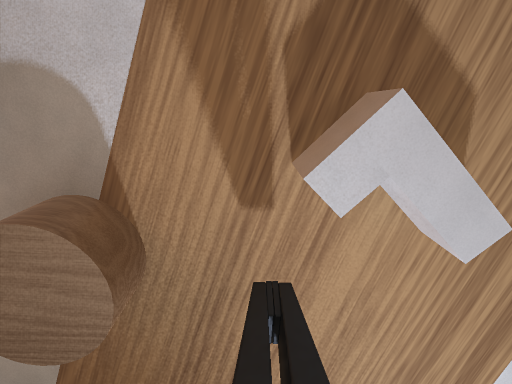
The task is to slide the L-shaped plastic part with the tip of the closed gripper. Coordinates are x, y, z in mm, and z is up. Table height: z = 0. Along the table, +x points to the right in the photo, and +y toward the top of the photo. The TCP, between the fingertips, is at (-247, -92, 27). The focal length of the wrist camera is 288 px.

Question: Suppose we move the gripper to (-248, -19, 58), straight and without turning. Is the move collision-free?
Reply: Yes.
